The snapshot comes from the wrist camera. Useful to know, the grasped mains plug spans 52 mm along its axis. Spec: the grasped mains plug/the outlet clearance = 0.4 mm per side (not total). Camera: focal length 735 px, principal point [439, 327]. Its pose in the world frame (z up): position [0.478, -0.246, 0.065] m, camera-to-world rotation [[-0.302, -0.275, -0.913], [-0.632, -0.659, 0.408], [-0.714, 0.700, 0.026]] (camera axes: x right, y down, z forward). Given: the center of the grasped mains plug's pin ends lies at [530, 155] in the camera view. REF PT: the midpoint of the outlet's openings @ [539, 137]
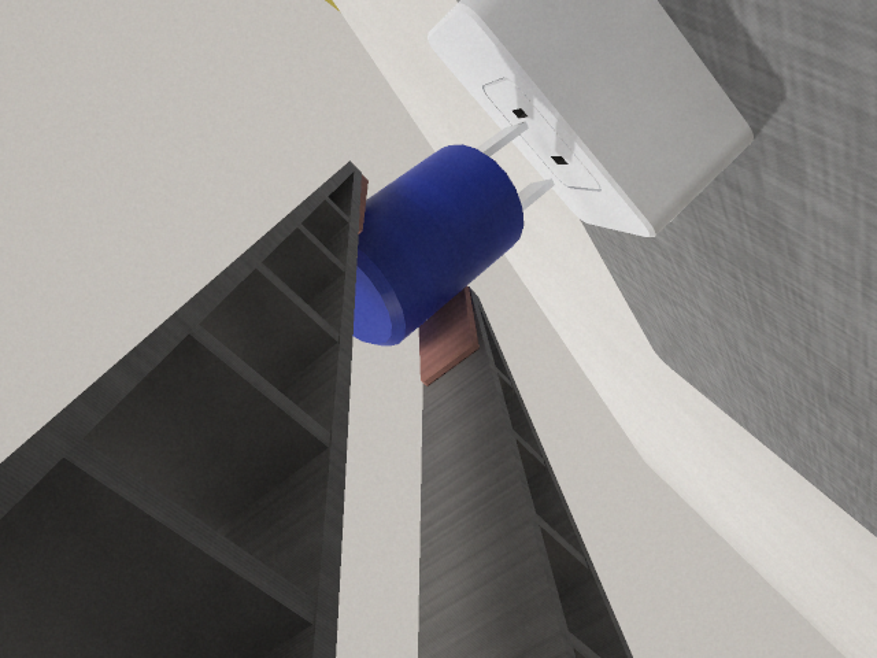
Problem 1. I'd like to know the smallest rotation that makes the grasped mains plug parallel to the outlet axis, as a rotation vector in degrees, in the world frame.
[-10, -29, 0]
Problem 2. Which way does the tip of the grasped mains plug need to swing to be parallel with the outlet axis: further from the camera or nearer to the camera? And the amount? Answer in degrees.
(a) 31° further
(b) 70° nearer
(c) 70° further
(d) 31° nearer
d
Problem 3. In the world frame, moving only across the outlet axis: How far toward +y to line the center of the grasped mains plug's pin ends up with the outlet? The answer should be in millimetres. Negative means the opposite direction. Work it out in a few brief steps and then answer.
Move toward the bottom of the picture ≈ -1.4 mm, along [-0.48, -0.88, 0.00]
Move further from the camera ≈ 0.4 mm, along [-0.88, 0.48, 0.00]
y: -1.4 × -0.88 + 0.4 × 0.48 = 1.4 mm
Final answer: 1.4
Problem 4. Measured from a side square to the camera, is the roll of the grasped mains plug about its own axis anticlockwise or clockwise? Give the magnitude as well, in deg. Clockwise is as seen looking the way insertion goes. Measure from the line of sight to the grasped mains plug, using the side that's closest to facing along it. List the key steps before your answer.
Across its tip, its midline runs from [516, 123] to [545, 186]
Square to the camera, that would run from [510, 127] to [551, 183]
So it's rolled about 16° clockwise
Final answer: Clockwise, 16°
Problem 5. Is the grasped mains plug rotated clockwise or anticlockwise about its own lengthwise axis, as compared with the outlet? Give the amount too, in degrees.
Clockwise, 7°
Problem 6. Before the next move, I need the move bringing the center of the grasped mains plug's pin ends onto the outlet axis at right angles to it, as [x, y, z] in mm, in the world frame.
[0.3, 1.4, 0.0]
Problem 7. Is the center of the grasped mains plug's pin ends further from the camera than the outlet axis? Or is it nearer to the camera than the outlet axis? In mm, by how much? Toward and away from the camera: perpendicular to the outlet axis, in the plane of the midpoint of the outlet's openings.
Nearer, 0.4 mm
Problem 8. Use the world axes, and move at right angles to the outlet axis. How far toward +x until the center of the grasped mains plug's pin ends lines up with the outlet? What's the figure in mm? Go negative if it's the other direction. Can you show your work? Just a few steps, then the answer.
Move toward the bottom of the picture ≈ -1.4 mm, along [-0.48, -0.88, 0.00]
Move further from the camera ≈ 0.4 mm, along [-0.88, 0.48, 0.00]
x: -1.4 × -0.48 + 0.4 × -0.88 = 0.3 mm
Final answer: 0.3
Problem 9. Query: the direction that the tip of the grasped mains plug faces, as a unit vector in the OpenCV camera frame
[0.66, -0.57, 0.49]
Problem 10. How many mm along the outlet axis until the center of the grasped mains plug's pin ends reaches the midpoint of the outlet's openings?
4.0 mm
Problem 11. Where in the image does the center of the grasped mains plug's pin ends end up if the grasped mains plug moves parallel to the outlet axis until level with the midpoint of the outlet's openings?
[544, 141]
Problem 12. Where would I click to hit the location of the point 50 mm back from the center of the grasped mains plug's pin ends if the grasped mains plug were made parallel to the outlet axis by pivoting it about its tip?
[356, 327]
